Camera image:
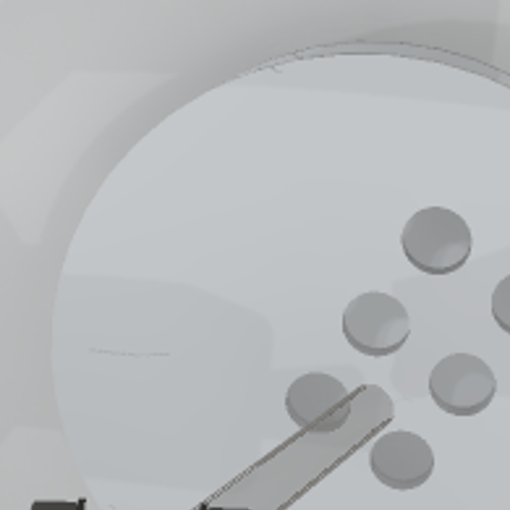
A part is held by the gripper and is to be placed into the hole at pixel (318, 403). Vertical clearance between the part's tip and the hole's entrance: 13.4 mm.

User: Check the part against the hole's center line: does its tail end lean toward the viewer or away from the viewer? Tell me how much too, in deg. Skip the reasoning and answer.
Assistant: Away, 5 degrees

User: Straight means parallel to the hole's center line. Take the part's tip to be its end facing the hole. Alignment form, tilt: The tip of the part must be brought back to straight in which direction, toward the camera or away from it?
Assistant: The tip must be brought back 5° away from the camera.

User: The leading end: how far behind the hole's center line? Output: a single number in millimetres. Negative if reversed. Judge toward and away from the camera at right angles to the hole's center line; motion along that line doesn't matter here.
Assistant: -7.9

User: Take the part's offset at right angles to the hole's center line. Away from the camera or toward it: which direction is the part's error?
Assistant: Toward the camera.

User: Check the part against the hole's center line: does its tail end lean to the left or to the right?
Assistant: Left

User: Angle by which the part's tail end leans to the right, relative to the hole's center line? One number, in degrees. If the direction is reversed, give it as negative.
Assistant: -20

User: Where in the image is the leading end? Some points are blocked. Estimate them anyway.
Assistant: (372, 406)

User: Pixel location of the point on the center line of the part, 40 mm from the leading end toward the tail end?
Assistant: (260, 493)

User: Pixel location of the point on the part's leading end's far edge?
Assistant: (367, 427)

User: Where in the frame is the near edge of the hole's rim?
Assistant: (325, 373)

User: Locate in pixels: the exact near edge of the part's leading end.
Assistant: (377, 385)

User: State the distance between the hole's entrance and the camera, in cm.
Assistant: 22.1 cm

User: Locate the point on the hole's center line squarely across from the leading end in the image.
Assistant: (309, 430)

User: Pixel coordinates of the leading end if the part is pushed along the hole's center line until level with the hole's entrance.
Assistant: (377, 380)

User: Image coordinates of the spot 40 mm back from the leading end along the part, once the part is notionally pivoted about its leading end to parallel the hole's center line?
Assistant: (351, 508)
